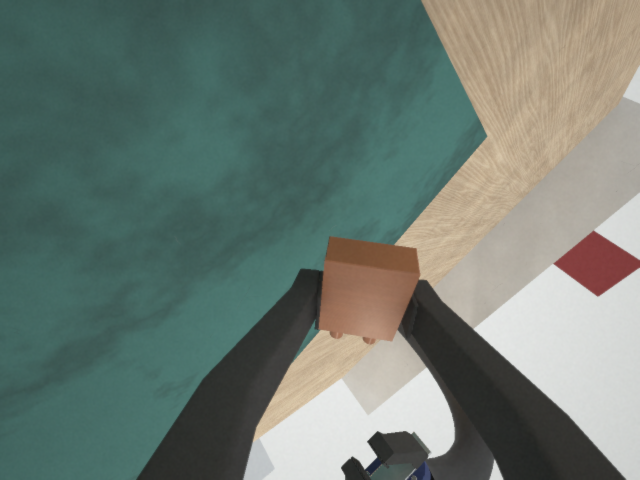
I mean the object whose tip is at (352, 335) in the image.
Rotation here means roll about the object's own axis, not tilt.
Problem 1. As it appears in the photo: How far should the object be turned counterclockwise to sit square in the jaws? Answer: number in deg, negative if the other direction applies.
+4
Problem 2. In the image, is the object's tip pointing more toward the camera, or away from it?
Away
